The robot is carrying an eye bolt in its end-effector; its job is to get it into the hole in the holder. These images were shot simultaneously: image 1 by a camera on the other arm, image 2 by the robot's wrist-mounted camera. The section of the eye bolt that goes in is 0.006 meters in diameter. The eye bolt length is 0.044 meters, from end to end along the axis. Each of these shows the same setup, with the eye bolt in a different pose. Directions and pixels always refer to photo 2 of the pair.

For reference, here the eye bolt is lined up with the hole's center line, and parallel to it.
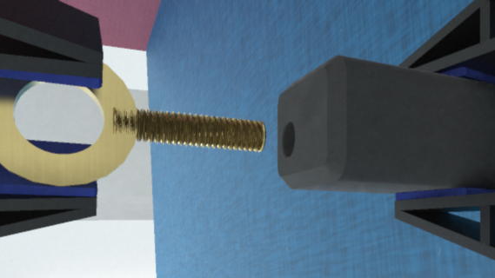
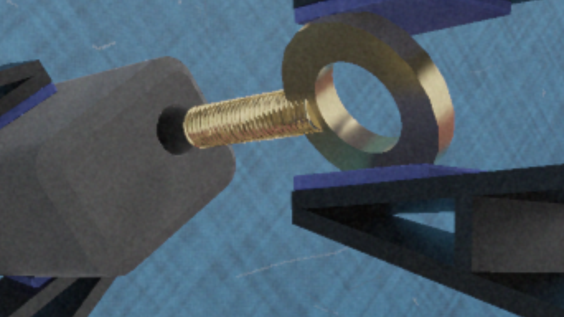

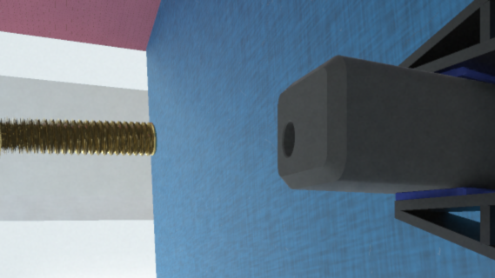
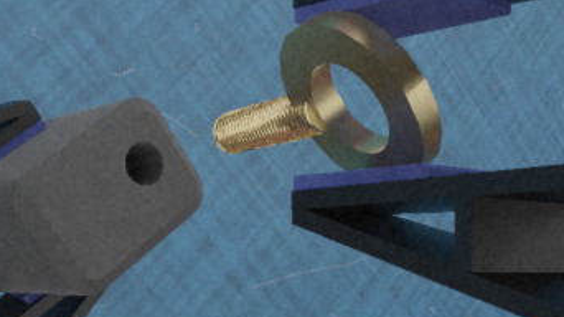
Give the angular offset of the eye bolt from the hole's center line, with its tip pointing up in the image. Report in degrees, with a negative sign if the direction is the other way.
-2

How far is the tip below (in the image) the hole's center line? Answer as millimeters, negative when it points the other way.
-2

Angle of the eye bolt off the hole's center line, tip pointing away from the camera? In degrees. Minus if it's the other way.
+7

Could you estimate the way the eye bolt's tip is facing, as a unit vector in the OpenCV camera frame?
[-0.54, 0.00, 0.84]

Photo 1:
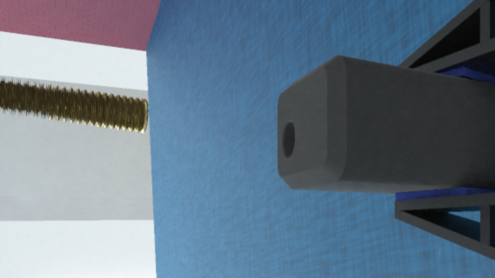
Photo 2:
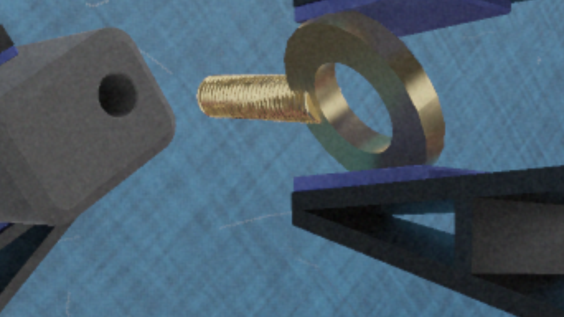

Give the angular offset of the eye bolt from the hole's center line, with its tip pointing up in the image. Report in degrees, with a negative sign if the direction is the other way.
+4

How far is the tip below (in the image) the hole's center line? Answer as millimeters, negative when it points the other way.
+2

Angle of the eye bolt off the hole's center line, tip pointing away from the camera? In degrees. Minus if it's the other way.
+3

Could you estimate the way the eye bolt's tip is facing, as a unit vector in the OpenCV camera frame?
[-0.62, -0.15, 0.77]

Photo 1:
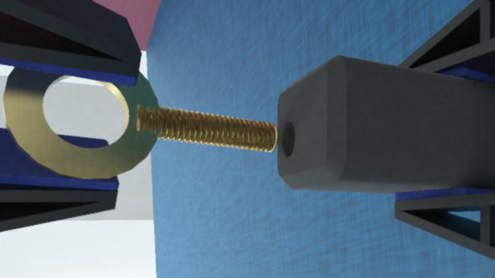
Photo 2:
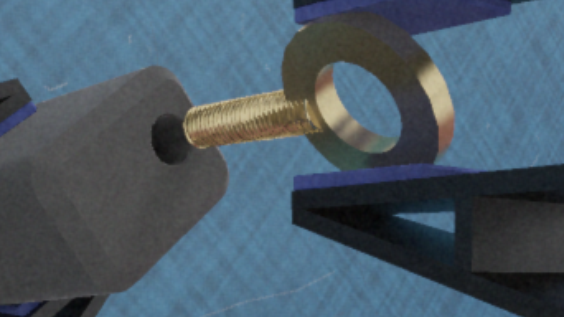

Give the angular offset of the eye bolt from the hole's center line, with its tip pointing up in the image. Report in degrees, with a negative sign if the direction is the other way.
+3

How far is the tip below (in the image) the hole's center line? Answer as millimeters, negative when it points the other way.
-1

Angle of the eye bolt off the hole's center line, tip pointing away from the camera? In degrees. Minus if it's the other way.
+5

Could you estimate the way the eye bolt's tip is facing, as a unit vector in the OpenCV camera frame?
[-0.69, -0.01, 0.73]
